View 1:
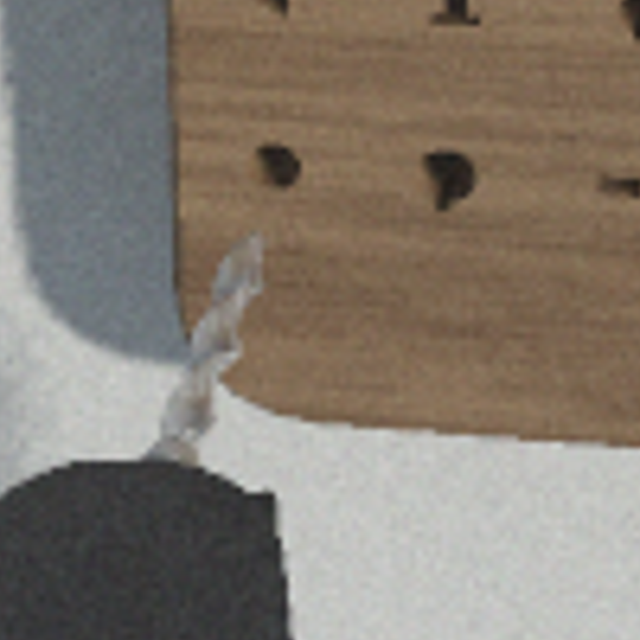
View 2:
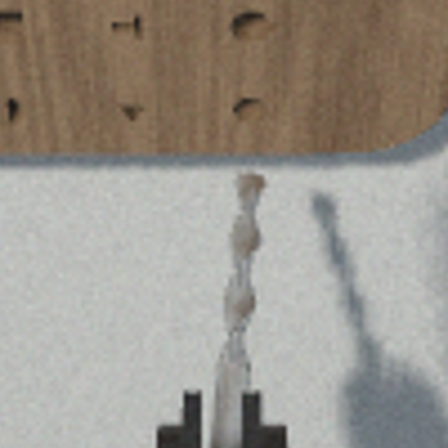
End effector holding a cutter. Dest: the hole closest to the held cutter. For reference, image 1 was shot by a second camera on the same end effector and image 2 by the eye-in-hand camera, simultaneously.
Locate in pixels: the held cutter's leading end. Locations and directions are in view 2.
(252, 177)
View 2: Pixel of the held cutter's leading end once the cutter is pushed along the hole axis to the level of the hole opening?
(250, 110)
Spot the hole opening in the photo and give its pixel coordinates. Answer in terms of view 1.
(274, 167)
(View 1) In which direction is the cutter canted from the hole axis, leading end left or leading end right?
right
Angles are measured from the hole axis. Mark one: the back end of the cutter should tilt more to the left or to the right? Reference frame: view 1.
right
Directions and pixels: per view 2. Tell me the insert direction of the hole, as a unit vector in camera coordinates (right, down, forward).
[0.00, -0.71, 0.71]
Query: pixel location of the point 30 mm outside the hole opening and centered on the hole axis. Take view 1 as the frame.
(215, 408)
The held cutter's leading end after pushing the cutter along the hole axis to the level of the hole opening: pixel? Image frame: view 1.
(272, 167)
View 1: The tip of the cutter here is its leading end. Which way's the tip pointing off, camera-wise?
Away from the camera.
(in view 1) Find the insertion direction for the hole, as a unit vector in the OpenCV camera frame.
[0.18, -0.66, 0.73]
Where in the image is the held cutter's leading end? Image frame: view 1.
(252, 249)
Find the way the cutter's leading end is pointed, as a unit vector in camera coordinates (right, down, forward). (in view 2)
[0.08, -0.74, 0.67]
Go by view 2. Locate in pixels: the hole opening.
(250, 110)
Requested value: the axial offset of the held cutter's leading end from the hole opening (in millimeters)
11.2
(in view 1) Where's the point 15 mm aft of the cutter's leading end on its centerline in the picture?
(212, 358)
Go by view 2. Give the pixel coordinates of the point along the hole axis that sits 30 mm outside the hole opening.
(254, 301)
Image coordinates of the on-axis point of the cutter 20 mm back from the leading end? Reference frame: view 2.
(239, 316)
